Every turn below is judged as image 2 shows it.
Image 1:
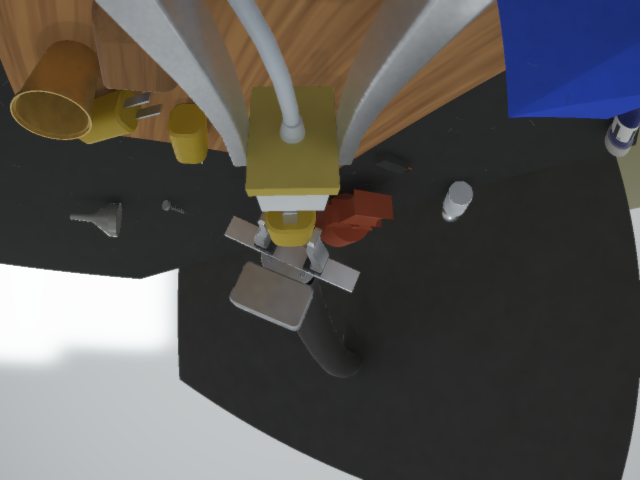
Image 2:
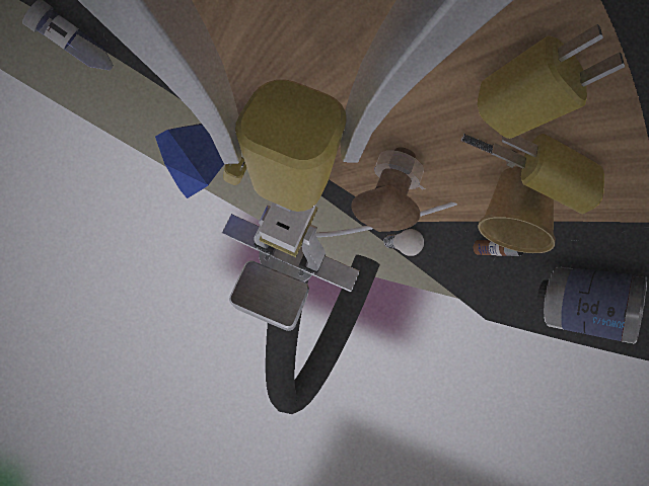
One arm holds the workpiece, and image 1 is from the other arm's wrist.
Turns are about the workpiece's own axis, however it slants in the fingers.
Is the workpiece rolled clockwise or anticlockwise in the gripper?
clockwise
